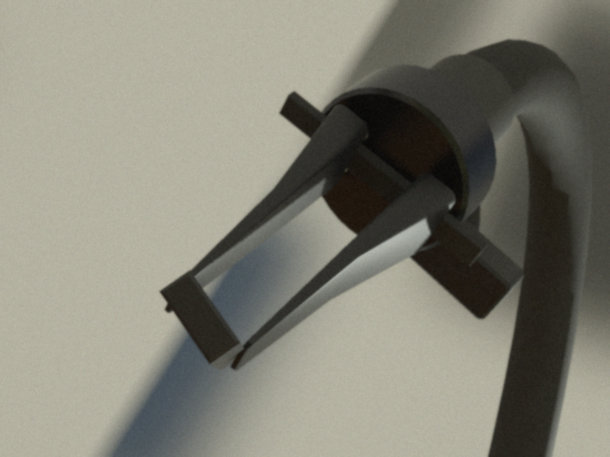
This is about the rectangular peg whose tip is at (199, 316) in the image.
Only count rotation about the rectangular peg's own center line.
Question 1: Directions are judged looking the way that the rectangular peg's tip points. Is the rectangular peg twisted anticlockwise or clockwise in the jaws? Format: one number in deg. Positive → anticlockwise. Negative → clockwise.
14.2
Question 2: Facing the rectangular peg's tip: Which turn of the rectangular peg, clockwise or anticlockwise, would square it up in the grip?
Anticlockwise
